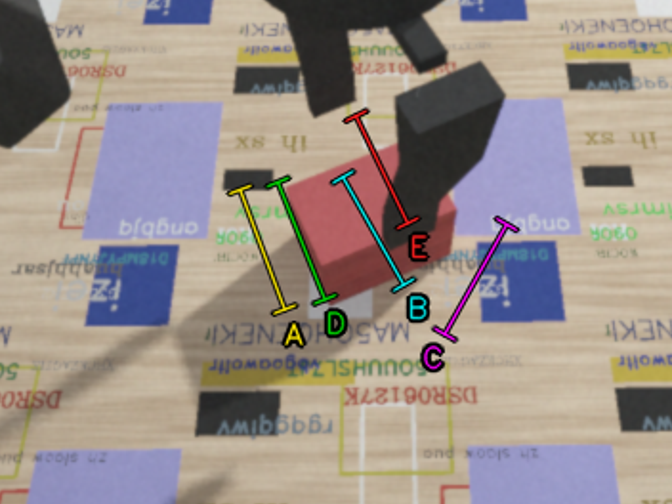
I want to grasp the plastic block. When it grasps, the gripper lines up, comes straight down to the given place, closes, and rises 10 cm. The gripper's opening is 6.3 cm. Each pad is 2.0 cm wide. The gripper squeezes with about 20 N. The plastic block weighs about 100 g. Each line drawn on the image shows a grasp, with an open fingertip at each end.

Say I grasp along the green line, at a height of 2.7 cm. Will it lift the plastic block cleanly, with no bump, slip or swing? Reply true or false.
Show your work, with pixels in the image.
Open fingertips: [277, 182] and [324, 299]
Way in: clear.
The fingers overlap it by 1.8 cm from their tips.
Width at the pads: 4.1 cm
Once gripped, the pads press on it head-on.
Weight: about 100 g
Center of mass: [371, 222], 2.9 cm horizontally from the middle of where it's gripped
The pads can hold that.
Answer: true
